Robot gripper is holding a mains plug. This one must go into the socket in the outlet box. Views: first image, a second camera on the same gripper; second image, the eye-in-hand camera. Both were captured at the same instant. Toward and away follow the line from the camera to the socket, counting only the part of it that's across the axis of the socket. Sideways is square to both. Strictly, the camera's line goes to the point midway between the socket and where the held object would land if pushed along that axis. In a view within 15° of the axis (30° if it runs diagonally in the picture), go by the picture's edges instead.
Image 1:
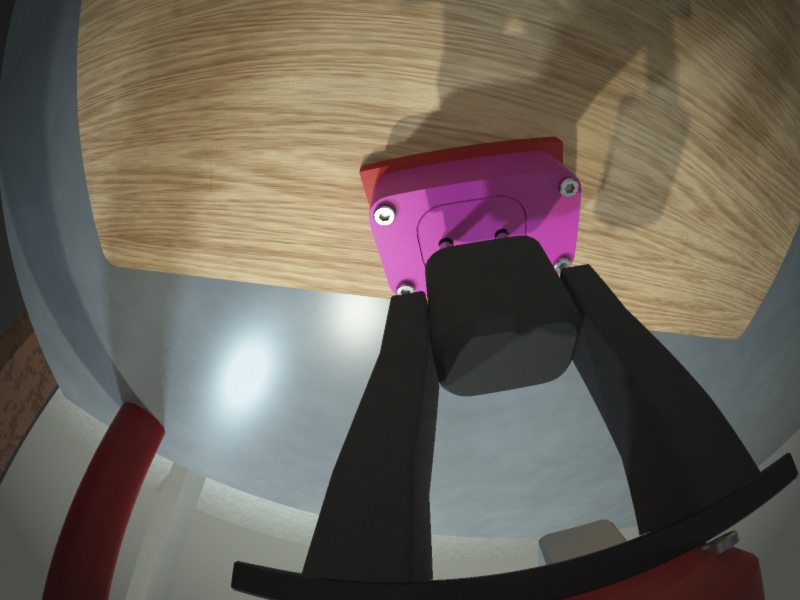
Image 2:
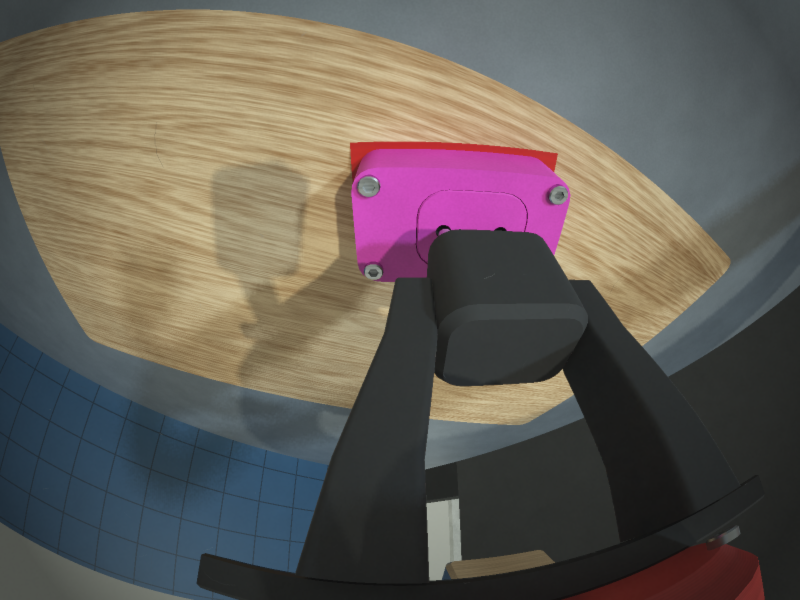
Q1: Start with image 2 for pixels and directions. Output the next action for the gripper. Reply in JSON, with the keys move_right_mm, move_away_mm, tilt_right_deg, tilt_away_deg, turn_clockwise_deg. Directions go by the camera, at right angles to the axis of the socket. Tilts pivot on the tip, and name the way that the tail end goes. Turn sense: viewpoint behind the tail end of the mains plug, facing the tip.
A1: {"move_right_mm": -0.3, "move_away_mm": -0.1, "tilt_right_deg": 0, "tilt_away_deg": 0, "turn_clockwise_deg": 0}

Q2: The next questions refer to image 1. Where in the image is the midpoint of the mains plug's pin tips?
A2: (474, 242)

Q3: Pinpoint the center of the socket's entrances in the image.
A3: (474, 239)

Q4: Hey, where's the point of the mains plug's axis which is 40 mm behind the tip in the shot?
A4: (502, 333)

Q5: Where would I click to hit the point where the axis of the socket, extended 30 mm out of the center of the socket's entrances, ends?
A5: (494, 300)

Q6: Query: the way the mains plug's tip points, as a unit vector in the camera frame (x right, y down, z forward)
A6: [0.00, -0.67, 0.74]

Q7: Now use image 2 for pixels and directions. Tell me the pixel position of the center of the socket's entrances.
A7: (472, 232)

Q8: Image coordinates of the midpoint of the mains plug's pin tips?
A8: (474, 234)

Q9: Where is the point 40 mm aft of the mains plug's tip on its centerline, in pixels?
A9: (504, 325)

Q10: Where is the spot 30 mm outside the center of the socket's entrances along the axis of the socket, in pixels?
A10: (492, 292)

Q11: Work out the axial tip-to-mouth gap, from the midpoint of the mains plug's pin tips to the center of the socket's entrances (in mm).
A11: 1.6 mm

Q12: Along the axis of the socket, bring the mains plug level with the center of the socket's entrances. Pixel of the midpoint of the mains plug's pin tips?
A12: (473, 232)

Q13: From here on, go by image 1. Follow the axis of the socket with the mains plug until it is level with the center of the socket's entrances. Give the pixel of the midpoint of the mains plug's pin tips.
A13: (473, 239)
